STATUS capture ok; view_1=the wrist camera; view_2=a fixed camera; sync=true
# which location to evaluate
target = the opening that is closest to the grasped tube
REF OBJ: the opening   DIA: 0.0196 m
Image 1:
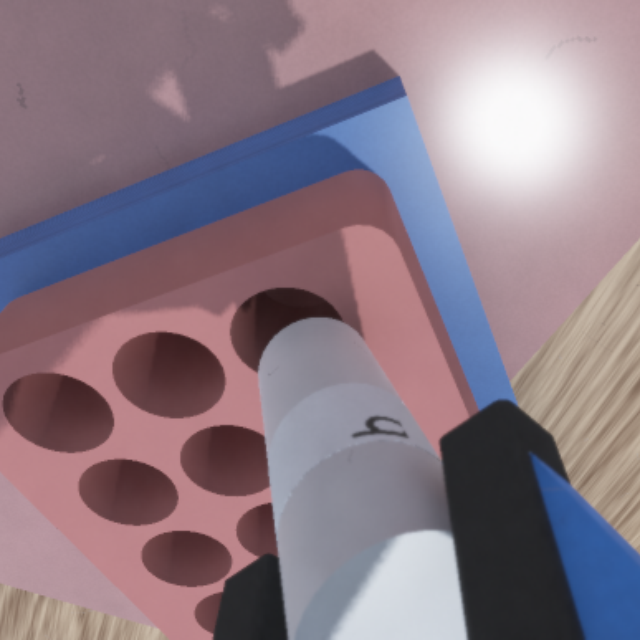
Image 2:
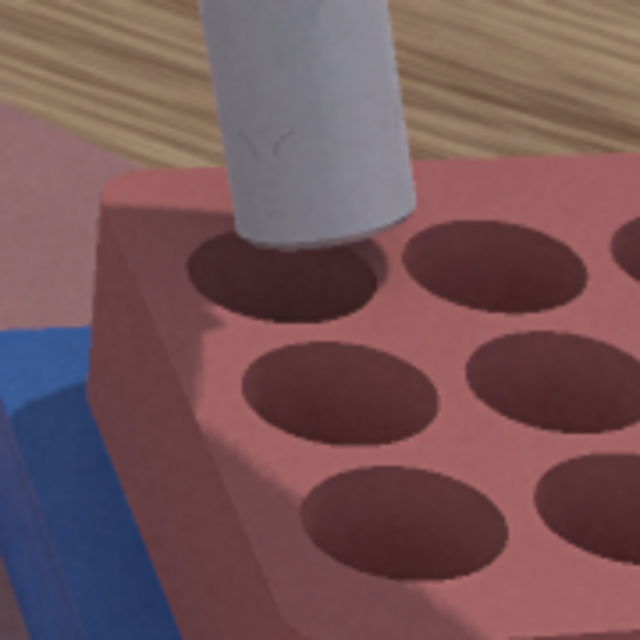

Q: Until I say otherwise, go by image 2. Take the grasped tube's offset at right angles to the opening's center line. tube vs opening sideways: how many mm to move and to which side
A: 4.1 mm, left
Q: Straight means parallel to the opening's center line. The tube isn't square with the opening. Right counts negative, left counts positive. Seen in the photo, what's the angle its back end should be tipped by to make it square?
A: -15°
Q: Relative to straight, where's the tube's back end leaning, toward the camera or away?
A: It's leaning away from the camera.
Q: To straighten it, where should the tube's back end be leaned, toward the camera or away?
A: It should be leaned toward the camera.
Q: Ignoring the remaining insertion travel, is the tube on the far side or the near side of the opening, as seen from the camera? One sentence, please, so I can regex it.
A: It is on the far side.
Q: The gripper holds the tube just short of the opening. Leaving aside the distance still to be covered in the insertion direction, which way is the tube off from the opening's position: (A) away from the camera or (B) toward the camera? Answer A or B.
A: A
